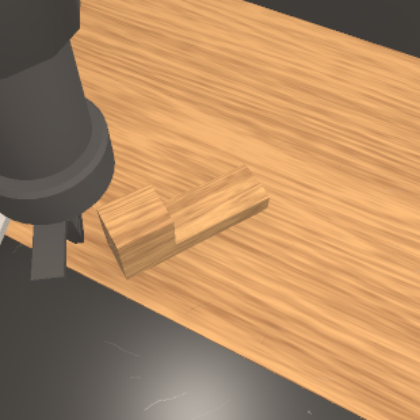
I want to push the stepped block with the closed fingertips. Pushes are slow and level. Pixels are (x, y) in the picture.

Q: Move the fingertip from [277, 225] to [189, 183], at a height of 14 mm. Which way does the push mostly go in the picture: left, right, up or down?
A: left

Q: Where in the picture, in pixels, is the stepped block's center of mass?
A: [169, 222]

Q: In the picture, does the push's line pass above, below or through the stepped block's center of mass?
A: Above it

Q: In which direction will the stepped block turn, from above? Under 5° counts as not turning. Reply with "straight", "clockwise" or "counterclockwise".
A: counterclockwise
